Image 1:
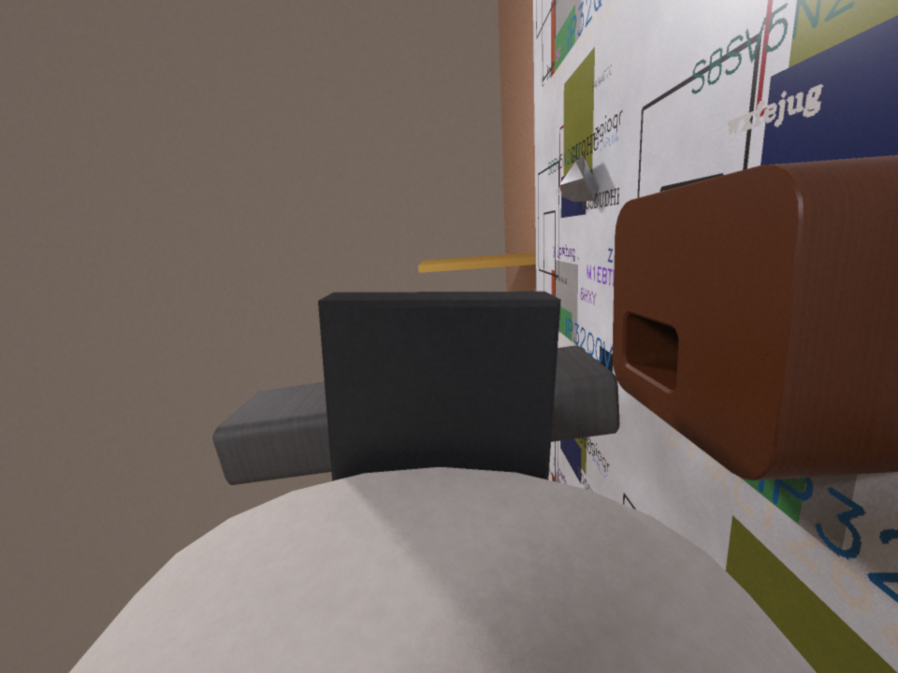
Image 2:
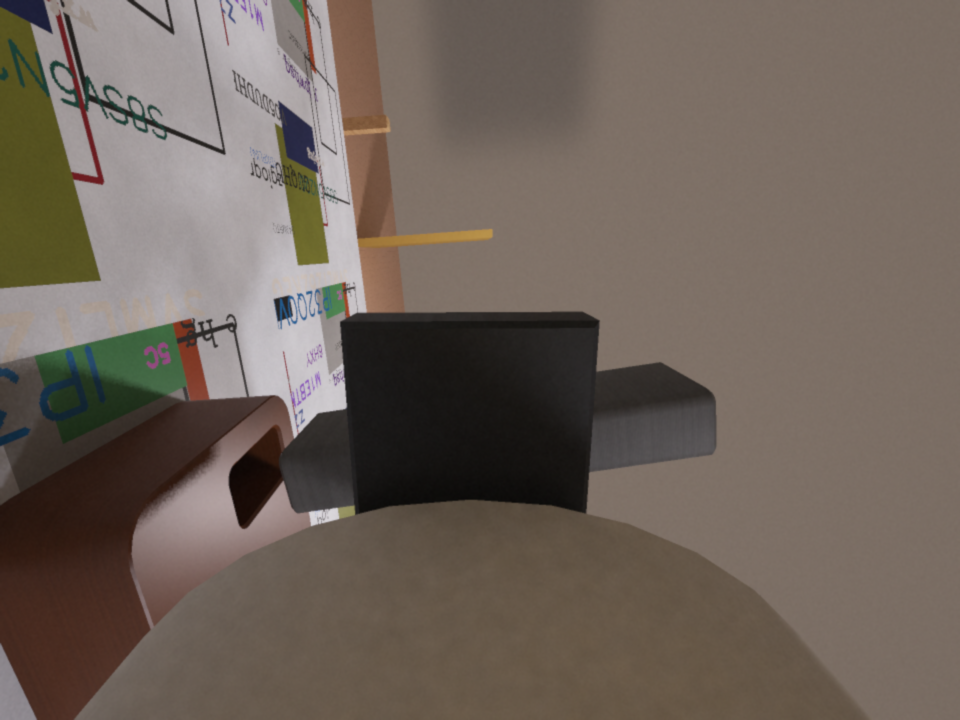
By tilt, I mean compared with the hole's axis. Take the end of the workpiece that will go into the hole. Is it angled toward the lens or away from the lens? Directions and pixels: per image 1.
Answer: Toward the lens

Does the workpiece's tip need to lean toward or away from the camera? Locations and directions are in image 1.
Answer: It needs to lean away from the camera.

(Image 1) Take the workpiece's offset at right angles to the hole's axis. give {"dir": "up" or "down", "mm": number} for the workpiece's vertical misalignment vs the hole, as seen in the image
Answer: {"dir": "down", "mm": 10.9}

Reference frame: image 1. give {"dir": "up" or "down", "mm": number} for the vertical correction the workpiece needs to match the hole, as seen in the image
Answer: {"dir": "up", "mm": 10.9}

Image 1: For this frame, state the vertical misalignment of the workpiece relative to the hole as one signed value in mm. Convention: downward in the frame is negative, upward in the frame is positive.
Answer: -10.9 mm

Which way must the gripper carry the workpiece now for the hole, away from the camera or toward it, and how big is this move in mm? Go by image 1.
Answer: Away from the camera, 5.8 mm.

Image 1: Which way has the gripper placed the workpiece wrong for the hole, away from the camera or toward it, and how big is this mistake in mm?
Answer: Toward the camera, 5.8 mm.

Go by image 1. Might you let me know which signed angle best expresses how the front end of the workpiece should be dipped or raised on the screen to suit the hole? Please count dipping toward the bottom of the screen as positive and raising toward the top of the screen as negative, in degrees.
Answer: +4°
